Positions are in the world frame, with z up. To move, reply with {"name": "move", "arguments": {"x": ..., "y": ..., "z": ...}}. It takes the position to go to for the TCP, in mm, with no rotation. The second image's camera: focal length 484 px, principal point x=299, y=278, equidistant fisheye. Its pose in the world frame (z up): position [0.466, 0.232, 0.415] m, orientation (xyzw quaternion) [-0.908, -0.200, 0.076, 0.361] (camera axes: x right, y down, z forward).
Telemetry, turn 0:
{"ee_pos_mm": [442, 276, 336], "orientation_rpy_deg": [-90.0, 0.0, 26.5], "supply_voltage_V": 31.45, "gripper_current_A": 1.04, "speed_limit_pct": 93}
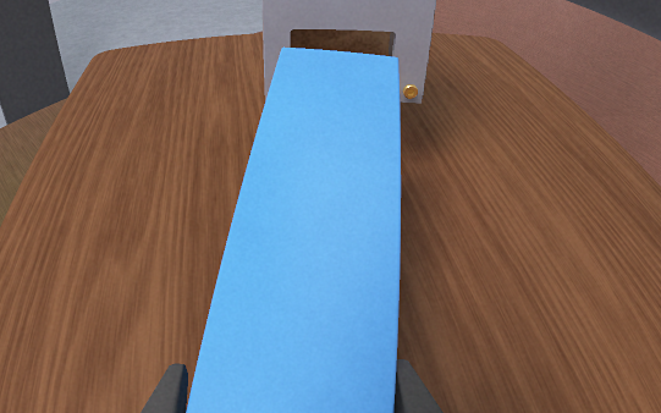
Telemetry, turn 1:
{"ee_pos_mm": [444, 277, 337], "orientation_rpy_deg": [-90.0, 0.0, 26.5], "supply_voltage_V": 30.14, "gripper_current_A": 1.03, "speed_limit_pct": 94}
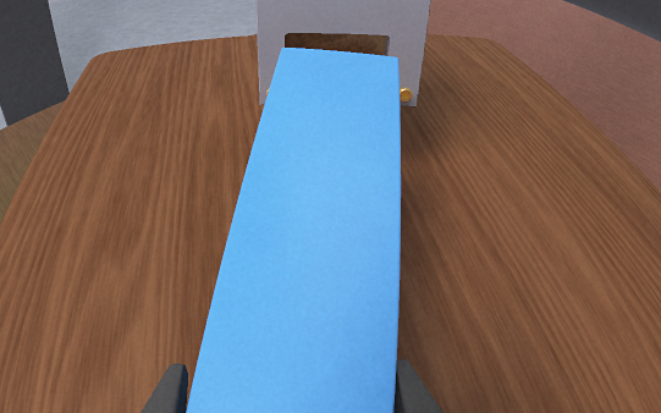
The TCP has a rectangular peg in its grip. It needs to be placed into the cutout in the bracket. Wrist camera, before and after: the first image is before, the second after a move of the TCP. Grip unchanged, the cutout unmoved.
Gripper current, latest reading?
1.03 A

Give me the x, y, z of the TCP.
[444, 277, 337]

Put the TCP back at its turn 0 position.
{"name": "move", "arguments": {"x": 442, "y": 276, "z": 336}}
